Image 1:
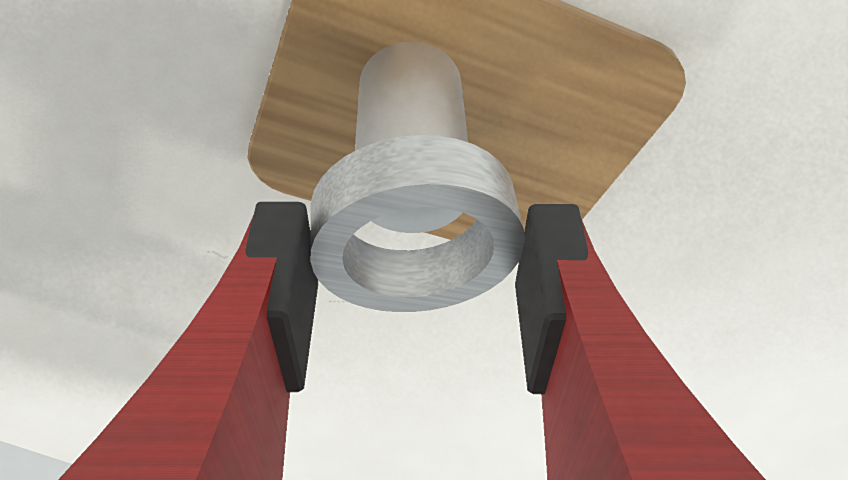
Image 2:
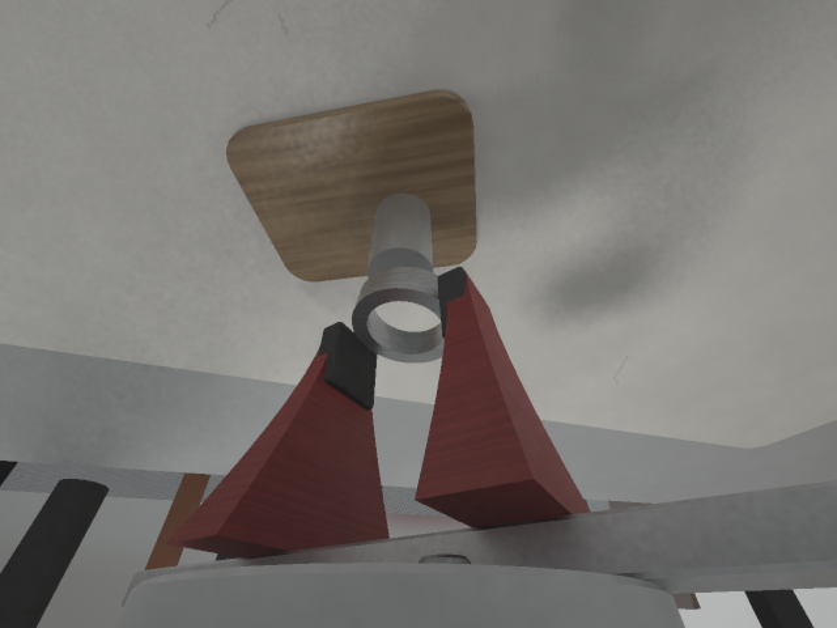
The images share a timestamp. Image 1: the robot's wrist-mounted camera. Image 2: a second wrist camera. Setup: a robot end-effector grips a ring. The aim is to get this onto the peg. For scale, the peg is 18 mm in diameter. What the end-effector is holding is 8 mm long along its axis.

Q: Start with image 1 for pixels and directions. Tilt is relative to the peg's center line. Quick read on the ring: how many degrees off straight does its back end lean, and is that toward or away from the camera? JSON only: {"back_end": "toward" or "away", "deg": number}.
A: {"back_end": "away", "deg": 6}
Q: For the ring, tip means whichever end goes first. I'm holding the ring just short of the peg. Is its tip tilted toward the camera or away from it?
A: Toward the camera.
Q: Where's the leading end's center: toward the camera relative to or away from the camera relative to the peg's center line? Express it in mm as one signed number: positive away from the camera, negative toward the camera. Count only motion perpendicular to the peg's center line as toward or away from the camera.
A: -4.8
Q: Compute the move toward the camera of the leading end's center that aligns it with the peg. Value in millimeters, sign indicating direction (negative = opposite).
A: -4.8
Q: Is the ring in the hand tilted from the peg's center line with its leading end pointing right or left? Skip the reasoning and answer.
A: left
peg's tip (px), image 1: [412, 191]
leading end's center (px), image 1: [412, 207]
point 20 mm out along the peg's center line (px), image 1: [414, 297]
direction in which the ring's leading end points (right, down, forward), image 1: [-0.10, -0.80, 0.60]
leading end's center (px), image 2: [409, 307]
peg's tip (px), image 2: [400, 274]
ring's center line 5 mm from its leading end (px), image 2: [406, 320]
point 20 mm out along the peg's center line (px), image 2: [397, 331]
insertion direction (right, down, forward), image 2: [0.02, -0.75, 0.66]
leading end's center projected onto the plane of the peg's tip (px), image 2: [409, 285]
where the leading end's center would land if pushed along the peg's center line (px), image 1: [412, 166]
